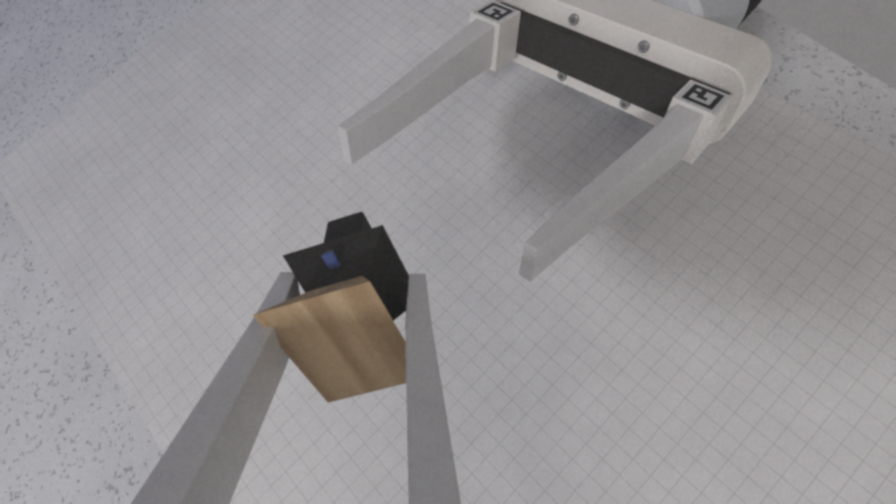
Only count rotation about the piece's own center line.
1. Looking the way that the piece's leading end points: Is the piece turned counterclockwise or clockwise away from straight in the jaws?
counterclockwise
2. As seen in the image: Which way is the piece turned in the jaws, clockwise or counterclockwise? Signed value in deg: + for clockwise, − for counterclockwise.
-20
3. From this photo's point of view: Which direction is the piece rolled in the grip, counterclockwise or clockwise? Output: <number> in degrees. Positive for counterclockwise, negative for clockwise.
20
